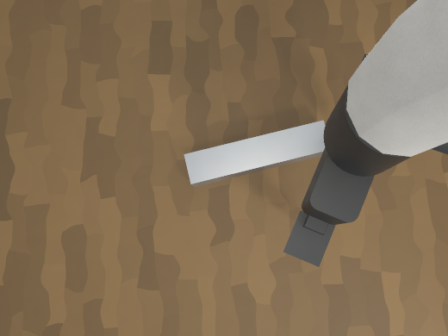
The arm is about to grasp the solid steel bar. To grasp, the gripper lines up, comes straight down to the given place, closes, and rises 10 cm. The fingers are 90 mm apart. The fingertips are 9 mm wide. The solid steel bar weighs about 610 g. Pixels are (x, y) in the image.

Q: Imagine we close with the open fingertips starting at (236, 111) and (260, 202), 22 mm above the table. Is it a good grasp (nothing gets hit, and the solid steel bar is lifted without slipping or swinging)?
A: No
